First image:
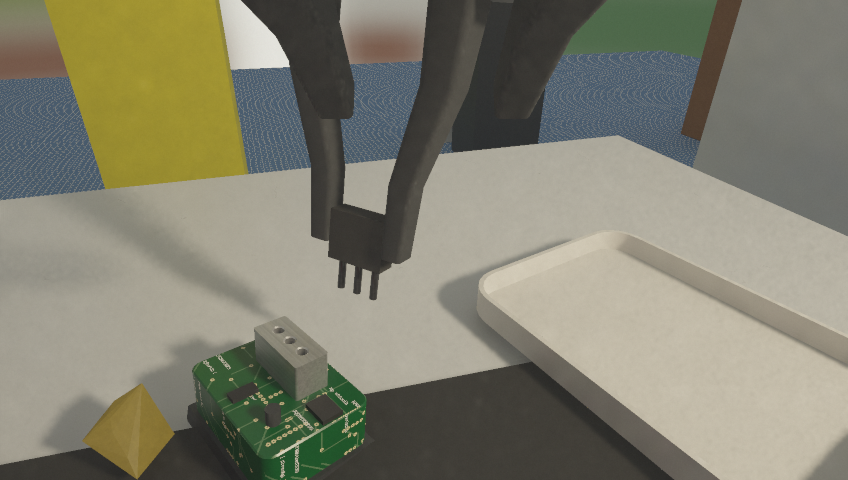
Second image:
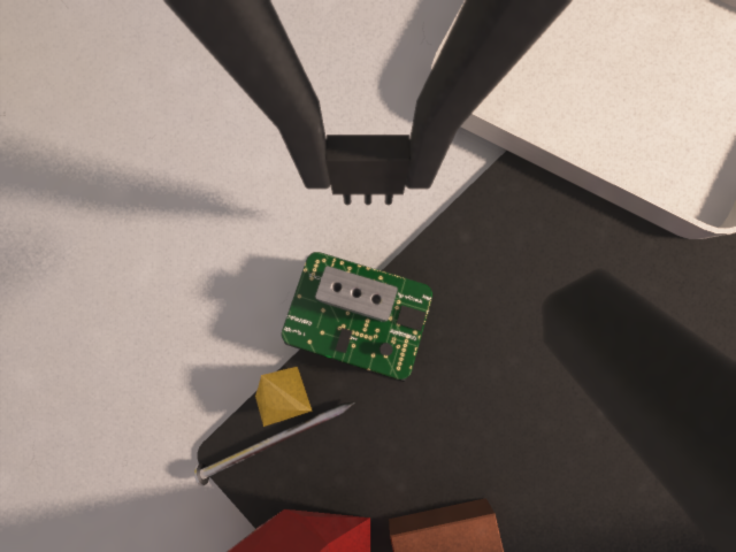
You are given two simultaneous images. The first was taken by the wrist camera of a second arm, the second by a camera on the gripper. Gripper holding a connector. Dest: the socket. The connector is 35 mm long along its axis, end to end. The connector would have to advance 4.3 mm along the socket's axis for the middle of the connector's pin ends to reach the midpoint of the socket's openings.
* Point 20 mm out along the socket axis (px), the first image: x=288, y=292
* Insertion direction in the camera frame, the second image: [-0.01, 0.17, 0.99]
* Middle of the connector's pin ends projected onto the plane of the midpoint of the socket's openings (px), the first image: x=356, y=301
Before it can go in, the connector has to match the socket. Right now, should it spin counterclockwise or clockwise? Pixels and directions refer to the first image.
clockwise
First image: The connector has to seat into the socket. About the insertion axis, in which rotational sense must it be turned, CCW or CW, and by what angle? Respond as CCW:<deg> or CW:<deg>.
CW:17.1
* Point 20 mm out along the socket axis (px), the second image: x=355, y=285
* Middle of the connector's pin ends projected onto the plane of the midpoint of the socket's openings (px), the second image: x=367, y=205
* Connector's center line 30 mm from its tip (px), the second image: x=367, y=156
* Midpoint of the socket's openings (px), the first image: x=289, y=340
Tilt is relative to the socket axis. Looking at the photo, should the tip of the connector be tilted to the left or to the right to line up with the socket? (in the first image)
To the right.
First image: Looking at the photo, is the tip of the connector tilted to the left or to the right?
To the left.
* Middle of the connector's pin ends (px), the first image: x=356, y=292
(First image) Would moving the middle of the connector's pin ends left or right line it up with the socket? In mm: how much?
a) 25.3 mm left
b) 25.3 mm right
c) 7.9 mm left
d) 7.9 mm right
a
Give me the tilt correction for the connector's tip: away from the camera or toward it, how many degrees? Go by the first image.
Away from the camera, 4.8°
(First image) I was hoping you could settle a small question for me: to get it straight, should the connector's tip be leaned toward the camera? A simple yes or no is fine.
No
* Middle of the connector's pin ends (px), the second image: x=367, y=201
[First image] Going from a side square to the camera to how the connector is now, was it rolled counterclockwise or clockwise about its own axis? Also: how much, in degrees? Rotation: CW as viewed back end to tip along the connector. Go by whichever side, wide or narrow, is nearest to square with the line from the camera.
Clockwise, 32.7°
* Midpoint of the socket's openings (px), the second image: x=356, y=292
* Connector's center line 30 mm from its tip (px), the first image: x=362, y=224
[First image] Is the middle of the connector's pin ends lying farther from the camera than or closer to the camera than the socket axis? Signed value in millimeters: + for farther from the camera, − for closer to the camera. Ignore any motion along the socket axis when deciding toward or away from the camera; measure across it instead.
25.3
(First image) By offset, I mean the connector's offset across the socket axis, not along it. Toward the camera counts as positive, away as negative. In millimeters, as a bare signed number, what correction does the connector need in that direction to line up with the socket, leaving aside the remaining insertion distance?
25.3
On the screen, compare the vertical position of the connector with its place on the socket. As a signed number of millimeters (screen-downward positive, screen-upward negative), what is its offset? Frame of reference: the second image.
-35.6 mm
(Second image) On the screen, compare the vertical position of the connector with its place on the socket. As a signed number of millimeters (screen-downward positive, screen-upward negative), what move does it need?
+35.6 mm
